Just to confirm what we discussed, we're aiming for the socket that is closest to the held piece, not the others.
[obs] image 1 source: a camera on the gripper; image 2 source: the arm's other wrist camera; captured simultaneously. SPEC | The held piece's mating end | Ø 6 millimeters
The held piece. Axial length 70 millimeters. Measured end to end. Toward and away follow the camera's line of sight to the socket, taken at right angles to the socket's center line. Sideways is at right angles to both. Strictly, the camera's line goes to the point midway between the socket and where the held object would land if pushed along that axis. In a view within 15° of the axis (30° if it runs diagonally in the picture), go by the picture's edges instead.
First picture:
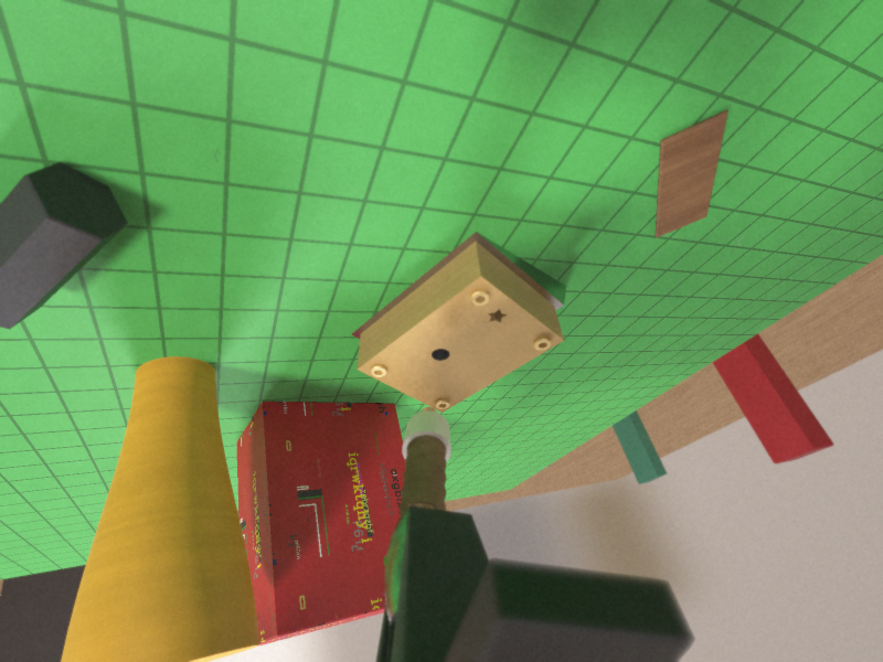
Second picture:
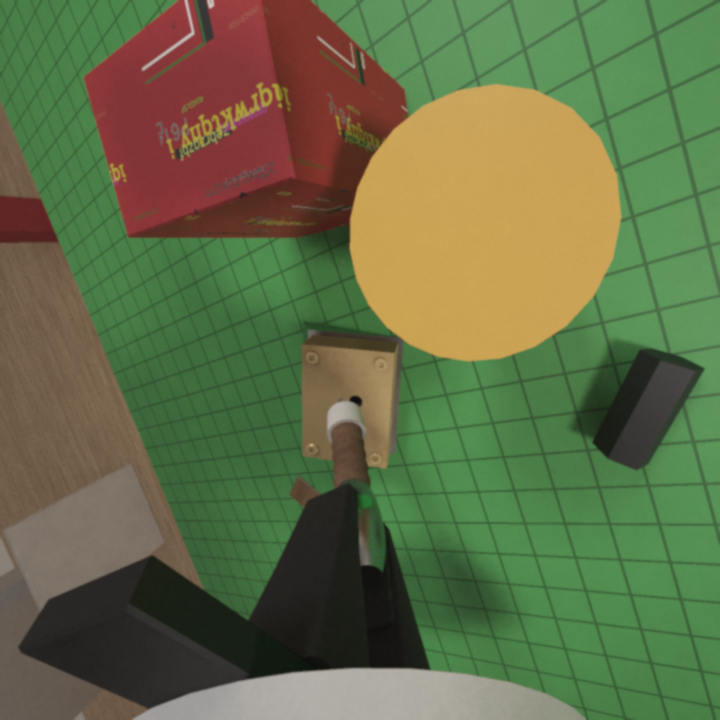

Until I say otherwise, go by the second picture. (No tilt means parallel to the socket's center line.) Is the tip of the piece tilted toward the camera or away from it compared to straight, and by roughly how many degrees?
Toward the camera, 6°
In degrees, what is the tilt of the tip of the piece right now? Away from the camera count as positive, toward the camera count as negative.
-6°
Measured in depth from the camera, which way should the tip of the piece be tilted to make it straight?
Away from the camera
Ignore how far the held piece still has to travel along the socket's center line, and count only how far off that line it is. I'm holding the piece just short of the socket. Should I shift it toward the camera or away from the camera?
I should shift it away from the camera.
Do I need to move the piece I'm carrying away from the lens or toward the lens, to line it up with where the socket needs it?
I need to move it away from the lens.
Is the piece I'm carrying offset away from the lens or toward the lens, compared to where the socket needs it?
It's offset toward the lens.
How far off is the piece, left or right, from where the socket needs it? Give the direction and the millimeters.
4.7 mm left
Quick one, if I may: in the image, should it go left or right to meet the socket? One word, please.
right
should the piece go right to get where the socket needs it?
yes
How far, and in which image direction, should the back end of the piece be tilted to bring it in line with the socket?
21° to the left
